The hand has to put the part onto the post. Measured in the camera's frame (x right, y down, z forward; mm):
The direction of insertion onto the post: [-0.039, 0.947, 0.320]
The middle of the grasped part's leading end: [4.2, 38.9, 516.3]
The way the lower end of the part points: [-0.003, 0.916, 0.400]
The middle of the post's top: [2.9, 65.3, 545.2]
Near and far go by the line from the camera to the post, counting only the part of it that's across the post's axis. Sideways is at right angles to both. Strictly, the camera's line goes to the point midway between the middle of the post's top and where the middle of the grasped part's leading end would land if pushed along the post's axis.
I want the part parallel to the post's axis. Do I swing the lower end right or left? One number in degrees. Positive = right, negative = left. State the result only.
-2
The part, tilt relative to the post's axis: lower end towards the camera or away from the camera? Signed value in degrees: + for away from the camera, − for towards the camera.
5
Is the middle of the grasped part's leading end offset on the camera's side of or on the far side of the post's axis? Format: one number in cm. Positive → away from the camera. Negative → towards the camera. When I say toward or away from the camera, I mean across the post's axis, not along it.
-1.89
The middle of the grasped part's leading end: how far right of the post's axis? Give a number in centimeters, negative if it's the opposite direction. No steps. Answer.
0.04
